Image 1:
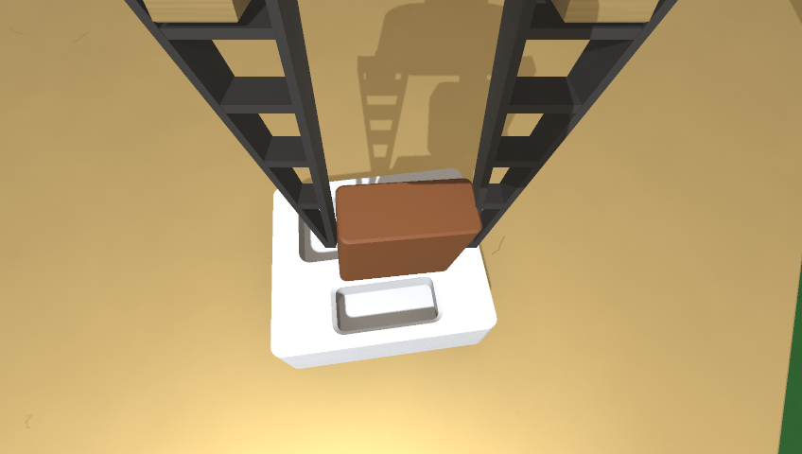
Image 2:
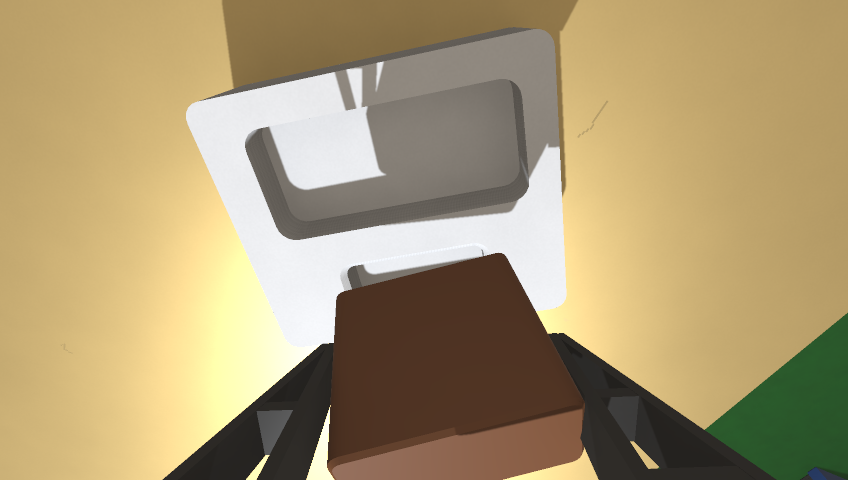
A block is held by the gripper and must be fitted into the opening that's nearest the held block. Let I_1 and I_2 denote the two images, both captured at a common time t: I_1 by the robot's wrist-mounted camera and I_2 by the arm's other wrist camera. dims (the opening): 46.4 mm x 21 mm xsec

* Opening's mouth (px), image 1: (386, 301)
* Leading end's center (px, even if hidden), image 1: (392, 253)
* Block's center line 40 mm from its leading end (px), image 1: (407, 214)
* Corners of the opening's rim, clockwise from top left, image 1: (334, 286), (431, 274), (439, 317), (337, 331)
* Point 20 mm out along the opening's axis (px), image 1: (384, 287)
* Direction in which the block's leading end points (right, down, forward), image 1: [-0.14, 0.38, 0.92]
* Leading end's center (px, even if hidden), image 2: (427, 298)
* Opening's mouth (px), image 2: (418, 285)
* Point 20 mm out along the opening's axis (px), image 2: (417, 323)
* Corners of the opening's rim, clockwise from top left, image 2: (343, 270), (483, 247), (491, 299), (360, 320)
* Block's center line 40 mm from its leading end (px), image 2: (457, 436)
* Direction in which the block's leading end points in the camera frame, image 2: [-0.14, -0.53, 0.84]
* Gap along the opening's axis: 25.6 mm
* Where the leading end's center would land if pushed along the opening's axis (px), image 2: (426, 252)
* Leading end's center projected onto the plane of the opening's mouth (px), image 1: (393, 275)
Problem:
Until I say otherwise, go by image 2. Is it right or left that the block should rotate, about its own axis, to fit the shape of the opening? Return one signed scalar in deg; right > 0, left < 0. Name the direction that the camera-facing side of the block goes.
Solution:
1
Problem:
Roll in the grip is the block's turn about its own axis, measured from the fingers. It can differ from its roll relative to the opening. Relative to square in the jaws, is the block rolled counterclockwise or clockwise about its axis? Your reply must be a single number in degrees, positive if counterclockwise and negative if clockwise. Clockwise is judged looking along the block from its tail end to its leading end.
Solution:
8
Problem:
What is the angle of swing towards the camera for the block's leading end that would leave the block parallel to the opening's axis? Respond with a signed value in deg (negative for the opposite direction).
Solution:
-5
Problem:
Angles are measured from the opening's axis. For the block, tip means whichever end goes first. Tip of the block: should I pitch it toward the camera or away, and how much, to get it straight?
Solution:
Away, 5°
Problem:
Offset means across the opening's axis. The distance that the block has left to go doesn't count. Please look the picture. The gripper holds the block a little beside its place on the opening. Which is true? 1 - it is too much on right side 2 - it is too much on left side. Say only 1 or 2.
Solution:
1
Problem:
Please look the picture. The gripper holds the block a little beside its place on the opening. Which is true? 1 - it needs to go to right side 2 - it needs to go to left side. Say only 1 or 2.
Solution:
2
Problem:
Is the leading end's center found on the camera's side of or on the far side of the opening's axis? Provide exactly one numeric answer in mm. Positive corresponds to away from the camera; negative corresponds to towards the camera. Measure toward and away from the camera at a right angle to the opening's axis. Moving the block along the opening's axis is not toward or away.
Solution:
-13.0
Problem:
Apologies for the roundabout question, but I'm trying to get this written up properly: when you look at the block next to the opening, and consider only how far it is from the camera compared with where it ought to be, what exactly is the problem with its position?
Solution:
It's too close to the camera
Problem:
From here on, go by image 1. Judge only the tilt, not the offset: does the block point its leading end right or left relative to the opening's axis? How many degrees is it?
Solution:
Left, 7 degrees
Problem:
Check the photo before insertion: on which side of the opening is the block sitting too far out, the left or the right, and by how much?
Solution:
The right, 4.5 mm
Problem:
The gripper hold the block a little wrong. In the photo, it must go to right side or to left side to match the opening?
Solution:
Left side
